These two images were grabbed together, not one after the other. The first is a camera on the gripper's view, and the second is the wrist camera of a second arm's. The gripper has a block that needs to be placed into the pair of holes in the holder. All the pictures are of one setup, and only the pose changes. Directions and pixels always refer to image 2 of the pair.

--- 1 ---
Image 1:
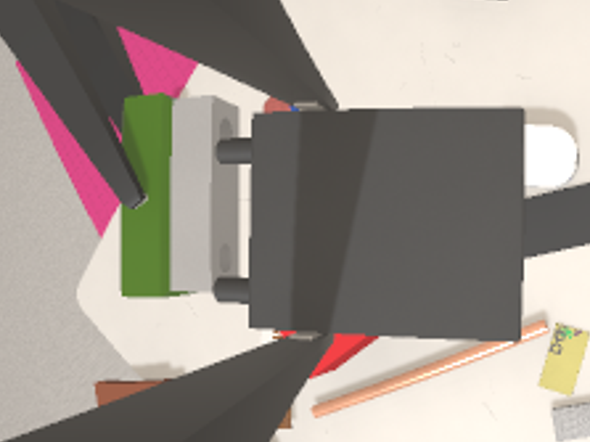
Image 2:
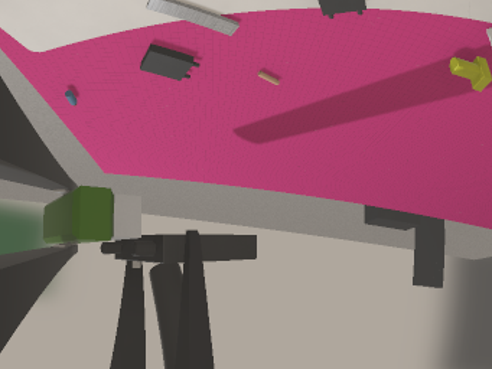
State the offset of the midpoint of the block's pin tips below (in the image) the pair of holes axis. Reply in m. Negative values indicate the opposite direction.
+0.0110
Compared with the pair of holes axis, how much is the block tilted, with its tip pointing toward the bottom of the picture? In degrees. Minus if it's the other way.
+2
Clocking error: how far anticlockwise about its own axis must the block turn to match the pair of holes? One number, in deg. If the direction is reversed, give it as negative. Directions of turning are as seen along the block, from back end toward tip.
-2
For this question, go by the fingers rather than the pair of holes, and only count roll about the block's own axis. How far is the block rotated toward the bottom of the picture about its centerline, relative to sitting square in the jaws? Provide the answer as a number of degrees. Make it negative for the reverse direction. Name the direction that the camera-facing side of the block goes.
0
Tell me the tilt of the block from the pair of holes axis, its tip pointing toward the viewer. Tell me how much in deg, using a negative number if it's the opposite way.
+2
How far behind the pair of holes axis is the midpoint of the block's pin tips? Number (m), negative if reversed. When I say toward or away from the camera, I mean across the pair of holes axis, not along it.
+0.0058
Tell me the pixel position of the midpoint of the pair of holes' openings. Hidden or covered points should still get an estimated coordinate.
[115, 222]
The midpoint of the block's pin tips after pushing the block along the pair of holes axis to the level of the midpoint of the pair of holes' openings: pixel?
[108, 248]

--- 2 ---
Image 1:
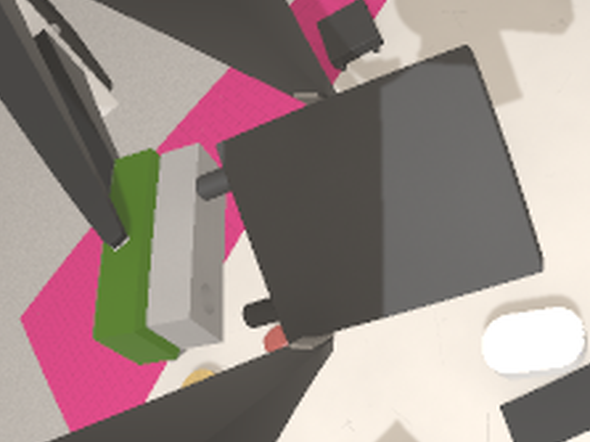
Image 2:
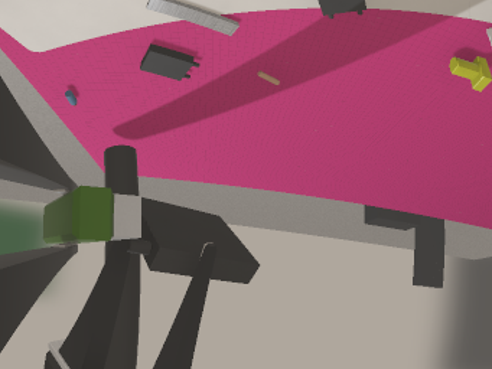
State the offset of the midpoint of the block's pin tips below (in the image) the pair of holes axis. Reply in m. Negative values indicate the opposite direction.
+0.0011
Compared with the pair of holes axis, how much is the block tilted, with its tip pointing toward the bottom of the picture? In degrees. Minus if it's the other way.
-7
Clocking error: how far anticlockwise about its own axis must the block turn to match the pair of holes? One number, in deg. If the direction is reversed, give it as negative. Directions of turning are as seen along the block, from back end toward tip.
-37
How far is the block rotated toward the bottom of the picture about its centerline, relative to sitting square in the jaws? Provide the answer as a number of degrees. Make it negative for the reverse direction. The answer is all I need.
+10
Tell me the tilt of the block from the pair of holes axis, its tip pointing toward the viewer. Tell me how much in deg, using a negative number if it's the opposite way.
-3
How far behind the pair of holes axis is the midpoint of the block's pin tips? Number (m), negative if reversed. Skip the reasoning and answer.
+0.0049
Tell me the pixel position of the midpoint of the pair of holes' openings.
[115, 222]
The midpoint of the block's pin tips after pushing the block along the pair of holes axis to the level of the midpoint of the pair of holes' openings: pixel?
[110, 224]

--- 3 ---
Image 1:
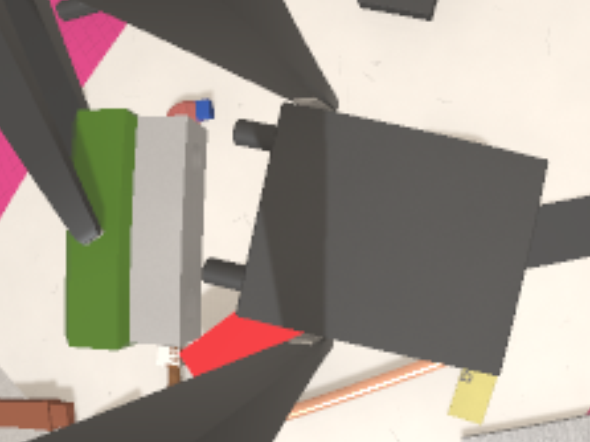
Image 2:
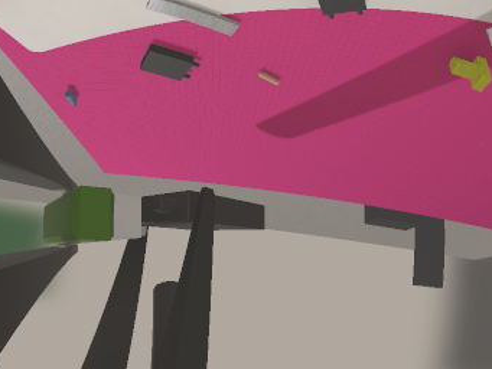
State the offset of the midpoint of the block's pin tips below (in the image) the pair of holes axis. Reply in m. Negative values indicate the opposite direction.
-0.0066
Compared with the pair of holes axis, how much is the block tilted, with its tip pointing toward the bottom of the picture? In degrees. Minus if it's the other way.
-1
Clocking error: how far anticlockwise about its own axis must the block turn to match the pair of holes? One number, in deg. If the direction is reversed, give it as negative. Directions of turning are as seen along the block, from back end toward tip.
-2
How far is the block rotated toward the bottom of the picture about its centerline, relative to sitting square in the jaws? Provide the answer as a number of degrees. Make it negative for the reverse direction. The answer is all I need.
-1
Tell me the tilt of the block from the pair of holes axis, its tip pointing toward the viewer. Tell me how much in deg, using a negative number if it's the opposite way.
+11
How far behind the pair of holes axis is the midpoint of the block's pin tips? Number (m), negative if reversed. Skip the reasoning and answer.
-0.0061
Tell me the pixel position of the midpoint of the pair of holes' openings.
[115, 222]
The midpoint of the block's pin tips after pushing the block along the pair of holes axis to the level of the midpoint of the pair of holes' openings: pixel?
[123, 206]

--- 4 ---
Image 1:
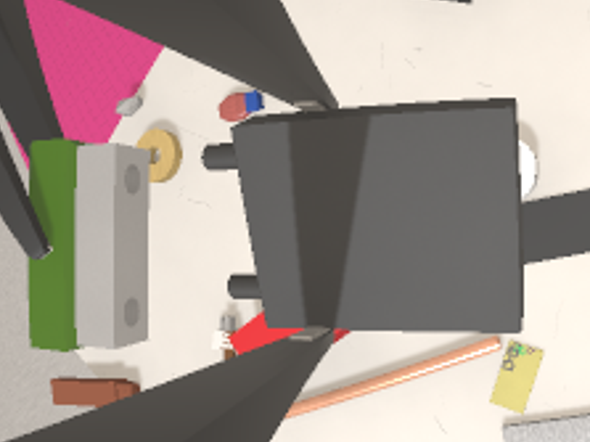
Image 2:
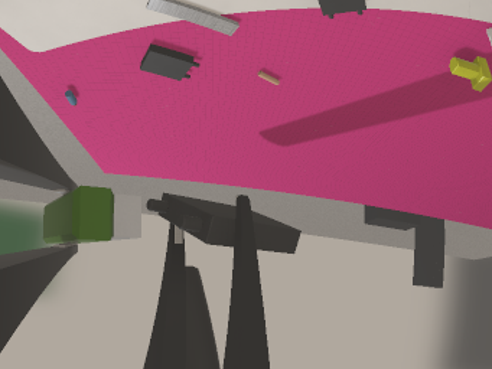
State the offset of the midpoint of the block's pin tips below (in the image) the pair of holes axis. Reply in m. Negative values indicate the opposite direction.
-0.0053
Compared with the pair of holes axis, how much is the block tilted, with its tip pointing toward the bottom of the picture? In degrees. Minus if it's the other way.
-3
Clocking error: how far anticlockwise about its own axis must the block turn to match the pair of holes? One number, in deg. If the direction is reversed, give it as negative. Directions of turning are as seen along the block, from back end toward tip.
-21
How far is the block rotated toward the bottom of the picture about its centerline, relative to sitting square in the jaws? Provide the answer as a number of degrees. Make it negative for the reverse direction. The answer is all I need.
+21
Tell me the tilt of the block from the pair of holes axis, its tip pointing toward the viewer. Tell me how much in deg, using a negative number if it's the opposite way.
-3
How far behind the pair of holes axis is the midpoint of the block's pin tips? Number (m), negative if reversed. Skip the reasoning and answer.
-0.0044
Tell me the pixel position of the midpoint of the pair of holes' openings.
[115, 222]
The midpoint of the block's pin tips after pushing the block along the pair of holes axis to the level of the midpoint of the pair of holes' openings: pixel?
[120, 209]
